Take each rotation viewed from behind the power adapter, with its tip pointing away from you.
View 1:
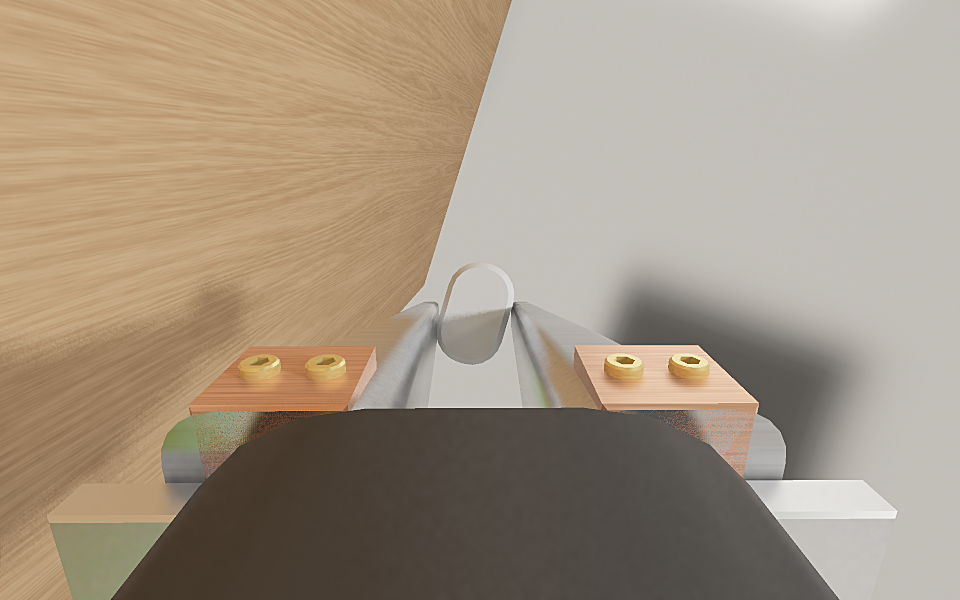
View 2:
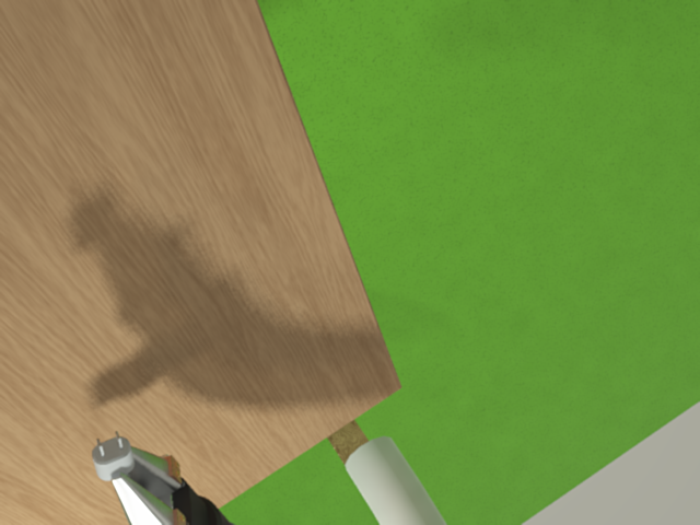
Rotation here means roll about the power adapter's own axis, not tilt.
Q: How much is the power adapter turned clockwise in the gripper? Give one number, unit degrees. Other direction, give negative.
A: 16
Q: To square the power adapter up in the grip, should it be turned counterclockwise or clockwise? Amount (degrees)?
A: counterclockwise, 16°
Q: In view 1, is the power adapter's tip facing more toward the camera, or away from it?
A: away
